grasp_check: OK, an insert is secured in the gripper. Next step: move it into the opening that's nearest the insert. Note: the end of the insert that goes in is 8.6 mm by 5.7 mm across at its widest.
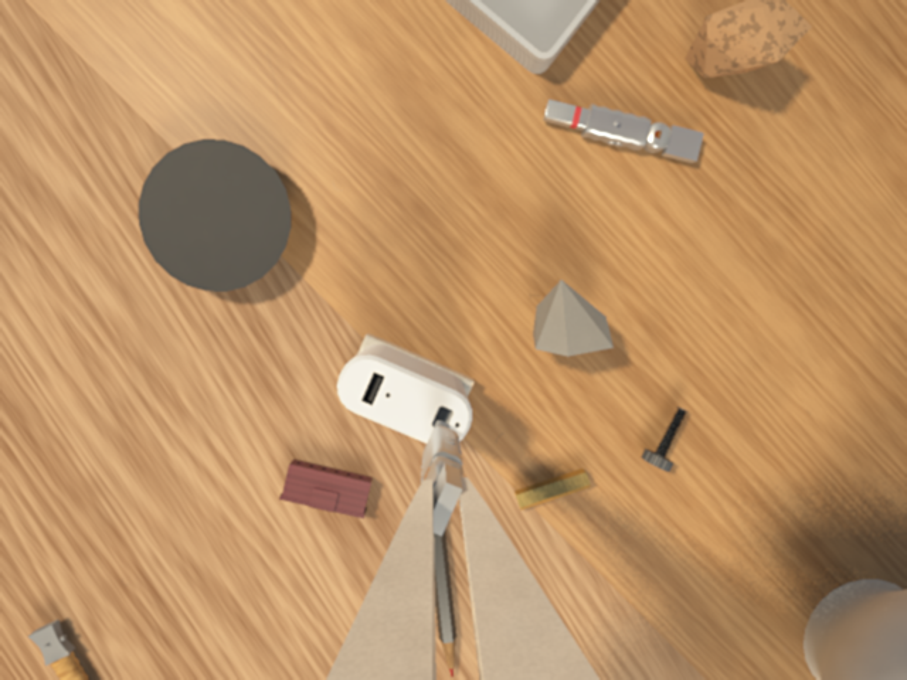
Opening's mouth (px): [442, 418]
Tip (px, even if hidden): [439, 432]
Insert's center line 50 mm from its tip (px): [442, 477]
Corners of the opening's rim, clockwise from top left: [440, 404], [454, 411], [445, 432], [430, 426]
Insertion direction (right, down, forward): [-0.04, -0.09, 1.00]
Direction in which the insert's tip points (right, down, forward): [-0.04, -0.09, 1.00]
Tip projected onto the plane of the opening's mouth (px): [439, 431]
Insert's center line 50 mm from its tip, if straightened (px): [442, 477]

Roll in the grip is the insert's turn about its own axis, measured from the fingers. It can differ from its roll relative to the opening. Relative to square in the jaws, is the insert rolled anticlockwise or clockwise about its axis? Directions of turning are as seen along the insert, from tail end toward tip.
Clockwise

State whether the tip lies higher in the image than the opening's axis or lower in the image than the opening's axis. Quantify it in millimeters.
Lower, 5.0 mm

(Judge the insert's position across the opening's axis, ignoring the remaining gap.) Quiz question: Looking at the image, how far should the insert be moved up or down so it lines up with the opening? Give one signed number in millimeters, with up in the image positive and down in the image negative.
+5.0 mm

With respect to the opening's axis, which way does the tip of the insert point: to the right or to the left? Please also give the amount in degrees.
0.0°
